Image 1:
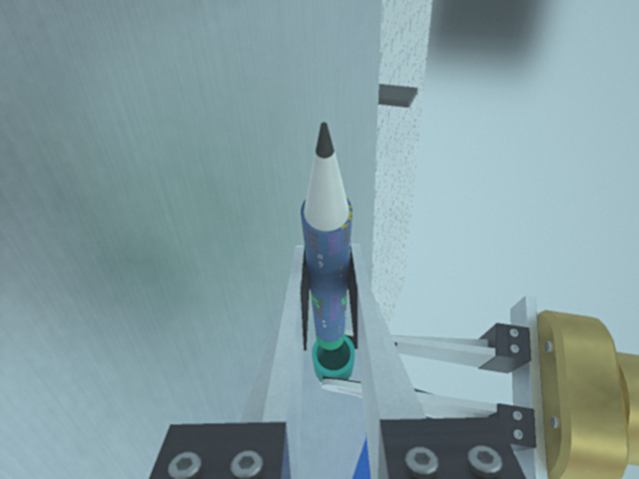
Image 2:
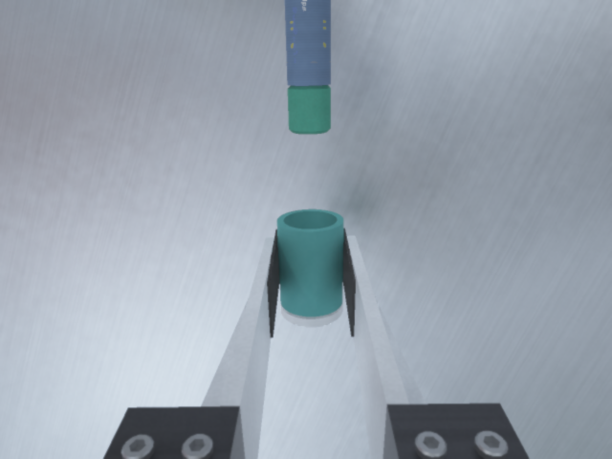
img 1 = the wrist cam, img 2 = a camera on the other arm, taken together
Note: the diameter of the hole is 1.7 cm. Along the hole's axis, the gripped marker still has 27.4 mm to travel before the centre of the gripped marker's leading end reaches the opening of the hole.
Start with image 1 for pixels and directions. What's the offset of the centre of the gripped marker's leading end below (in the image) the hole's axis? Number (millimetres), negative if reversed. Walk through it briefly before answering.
Leading end at [330, 336], hole at [333, 353]
Gap along the axis ≈ 27.4 mm
Pushed straight in, it lands at [330, 352]
Its miss has a component of 0.9 px up in the image
Scale that way ≈ 2.03 px/mm
Offset = 0.9 / 2.03 = 0.4 mm
Answer: -0.4
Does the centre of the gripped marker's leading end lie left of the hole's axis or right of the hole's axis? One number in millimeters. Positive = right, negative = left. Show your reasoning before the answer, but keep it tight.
Leading end at [330, 336], hole at [333, 353]
Gap along the axis ≈ 27.4 mm
Pushed straight in, it lands at [330, 352]
Its miss has a component of 2.7 px left
Scale that way ≈ 2.04 px/mm
Offset = 2.7 / 2.04 = 1.3 mm
Answer: -1.3
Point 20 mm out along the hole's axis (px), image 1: [333, 341]
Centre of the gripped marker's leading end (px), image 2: [309, 131]
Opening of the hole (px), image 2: [310, 219]
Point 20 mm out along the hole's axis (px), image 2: [309, 157]
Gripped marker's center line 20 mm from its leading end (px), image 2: [308, 60]
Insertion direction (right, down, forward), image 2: [0.02, 0.93, 0.36]
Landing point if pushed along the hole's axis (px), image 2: [311, 218]
